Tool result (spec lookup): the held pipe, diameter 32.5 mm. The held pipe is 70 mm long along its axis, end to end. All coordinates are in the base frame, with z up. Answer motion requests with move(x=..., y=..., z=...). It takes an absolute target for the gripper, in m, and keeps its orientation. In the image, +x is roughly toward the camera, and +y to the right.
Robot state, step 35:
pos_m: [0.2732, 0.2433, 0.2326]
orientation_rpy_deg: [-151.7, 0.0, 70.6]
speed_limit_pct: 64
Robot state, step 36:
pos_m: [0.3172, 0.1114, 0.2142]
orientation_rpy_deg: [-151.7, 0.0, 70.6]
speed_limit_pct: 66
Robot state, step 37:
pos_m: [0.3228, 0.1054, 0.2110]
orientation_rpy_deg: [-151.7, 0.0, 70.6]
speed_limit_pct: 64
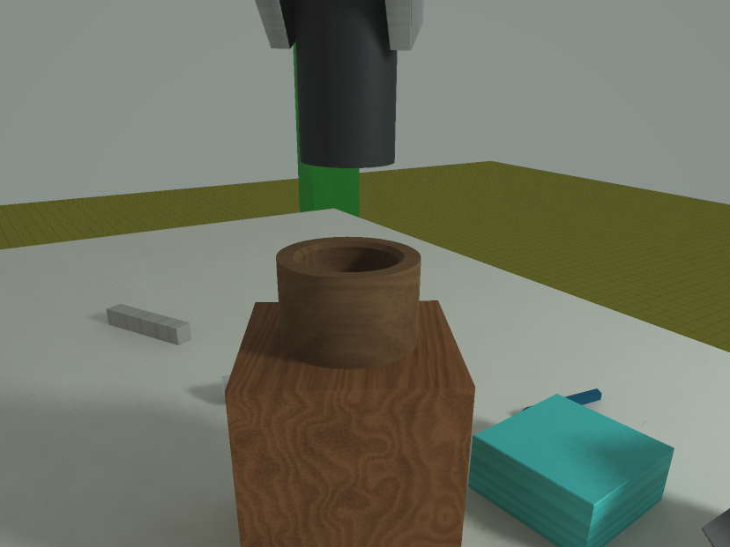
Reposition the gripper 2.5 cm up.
move(x=0.3228, y=0.1054, z=0.2360)
